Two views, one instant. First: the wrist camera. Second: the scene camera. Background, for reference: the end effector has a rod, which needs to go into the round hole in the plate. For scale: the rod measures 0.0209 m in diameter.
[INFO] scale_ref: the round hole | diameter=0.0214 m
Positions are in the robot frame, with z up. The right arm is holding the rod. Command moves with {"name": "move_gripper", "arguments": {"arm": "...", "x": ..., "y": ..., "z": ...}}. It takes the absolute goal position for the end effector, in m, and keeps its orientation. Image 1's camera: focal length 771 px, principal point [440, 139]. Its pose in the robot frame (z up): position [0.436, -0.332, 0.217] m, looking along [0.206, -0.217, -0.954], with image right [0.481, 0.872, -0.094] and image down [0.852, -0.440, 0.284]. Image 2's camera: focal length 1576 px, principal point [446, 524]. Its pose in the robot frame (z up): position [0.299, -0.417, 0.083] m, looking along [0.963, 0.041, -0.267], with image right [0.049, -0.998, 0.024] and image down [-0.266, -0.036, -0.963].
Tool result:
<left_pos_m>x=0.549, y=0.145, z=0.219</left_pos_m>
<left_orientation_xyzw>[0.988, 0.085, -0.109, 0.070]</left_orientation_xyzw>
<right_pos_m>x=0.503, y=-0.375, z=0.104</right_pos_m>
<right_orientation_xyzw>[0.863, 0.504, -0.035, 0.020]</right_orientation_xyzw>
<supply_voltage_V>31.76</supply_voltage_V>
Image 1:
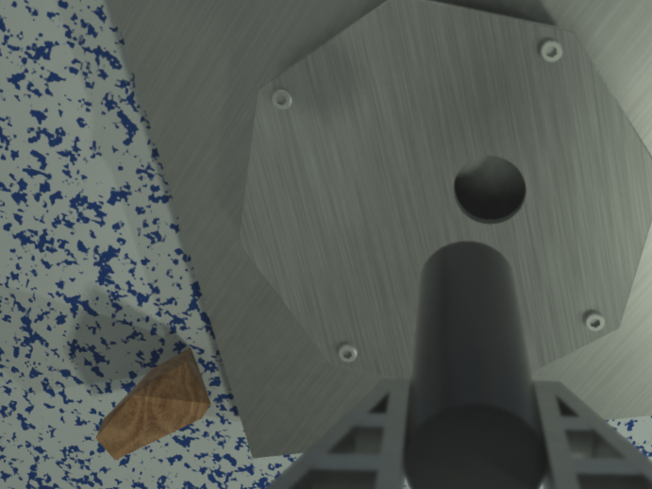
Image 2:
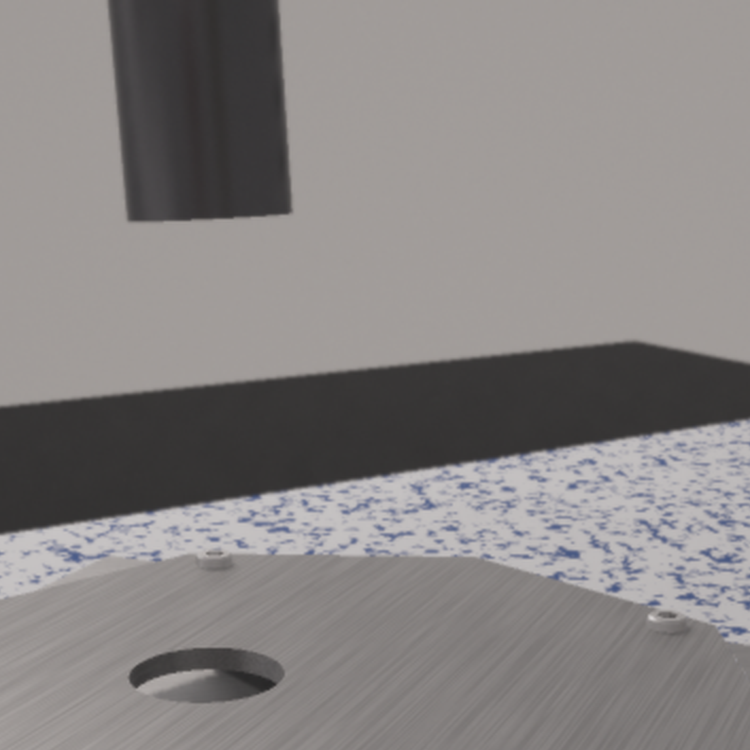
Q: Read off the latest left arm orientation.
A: [0.988, 0.085, -0.109, 0.070]
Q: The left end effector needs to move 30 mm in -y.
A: {"name": "move_gripper", "arguments": {"arm": "left", "x": 0.549, "y": 0.115, "z": 0.219}}
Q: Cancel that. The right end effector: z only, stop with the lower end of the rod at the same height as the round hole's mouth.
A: {"name": "move_gripper", "arguments": {"arm": "right", "x": 0.503, "y": -0.375, "z": 0.041}}
